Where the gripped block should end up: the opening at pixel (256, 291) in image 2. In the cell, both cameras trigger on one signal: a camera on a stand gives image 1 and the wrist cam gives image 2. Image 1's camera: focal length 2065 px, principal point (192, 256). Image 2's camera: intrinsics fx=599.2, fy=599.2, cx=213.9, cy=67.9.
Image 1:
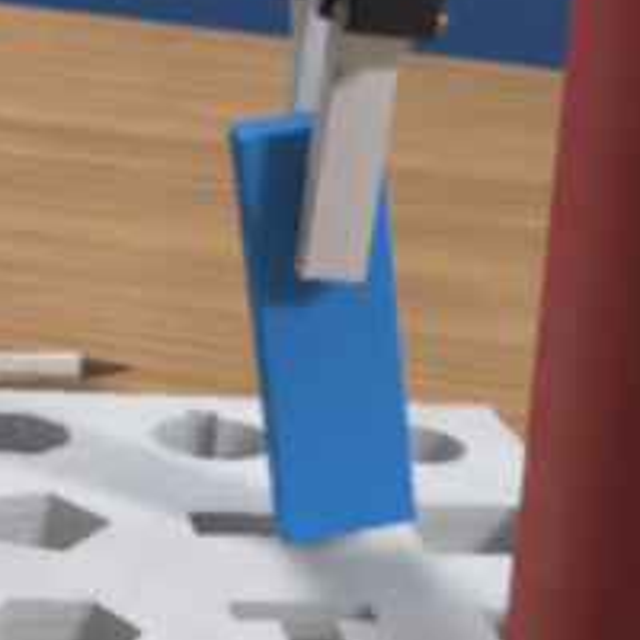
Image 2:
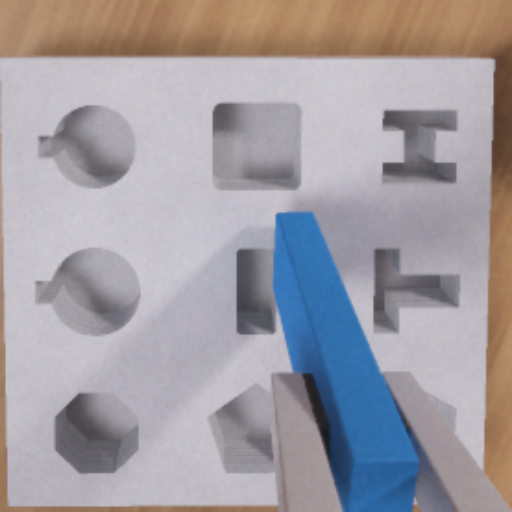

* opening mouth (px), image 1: (258, 524)
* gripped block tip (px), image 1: (345, 521)
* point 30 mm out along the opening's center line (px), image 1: (272, 387)
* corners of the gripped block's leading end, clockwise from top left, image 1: (273, 521), (402, 497), (418, 521), (285, 546)
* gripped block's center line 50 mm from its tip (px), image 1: (320, 291)
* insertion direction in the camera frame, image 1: [-0.09, 0.96, 0.25]
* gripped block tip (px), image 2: (292, 250)
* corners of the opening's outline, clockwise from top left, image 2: (236, 248), (276, 248), (276, 334), (236, 334)
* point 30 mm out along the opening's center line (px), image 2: (265, 338)
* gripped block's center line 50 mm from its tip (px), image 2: (331, 372)
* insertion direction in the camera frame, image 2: [-0.01, -0.05, 1.00]
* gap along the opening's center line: 5.5 mm
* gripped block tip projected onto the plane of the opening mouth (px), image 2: (290, 244)
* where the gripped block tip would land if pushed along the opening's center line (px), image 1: (342, 546)
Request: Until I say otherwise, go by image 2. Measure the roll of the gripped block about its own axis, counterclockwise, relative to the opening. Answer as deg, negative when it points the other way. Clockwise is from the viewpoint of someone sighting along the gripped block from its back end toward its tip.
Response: 0
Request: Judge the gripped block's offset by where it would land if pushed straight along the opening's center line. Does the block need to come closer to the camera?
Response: No.
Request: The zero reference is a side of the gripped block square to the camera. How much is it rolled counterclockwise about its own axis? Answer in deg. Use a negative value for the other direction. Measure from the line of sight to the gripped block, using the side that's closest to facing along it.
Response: -18
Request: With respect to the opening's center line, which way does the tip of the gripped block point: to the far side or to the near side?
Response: near side
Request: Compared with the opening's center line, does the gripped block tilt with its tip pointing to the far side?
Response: no
